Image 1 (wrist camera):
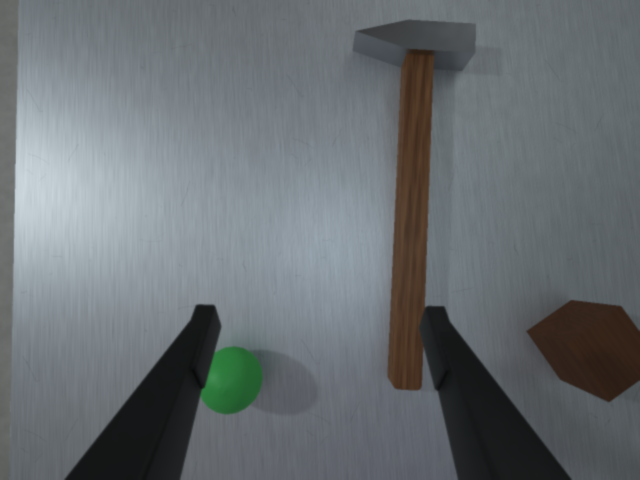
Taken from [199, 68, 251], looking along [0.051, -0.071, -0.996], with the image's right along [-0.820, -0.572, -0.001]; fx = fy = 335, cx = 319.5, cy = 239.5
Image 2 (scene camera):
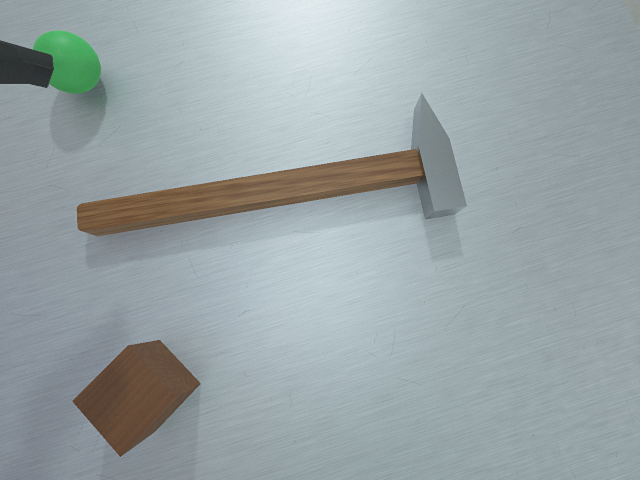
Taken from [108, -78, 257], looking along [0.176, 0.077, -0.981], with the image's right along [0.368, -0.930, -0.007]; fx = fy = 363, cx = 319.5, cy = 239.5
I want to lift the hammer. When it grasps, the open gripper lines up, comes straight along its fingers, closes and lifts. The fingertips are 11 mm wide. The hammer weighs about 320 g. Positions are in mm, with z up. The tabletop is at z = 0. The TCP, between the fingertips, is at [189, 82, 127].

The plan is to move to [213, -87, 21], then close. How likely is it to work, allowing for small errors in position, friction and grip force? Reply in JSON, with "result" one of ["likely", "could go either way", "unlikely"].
{"result": "could go either way"}

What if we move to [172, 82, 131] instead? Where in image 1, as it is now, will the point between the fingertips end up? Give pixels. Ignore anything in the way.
[359, 346]

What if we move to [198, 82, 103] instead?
[303, 296]

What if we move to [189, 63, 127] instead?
[349, 273]

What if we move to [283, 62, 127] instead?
[150, 130]
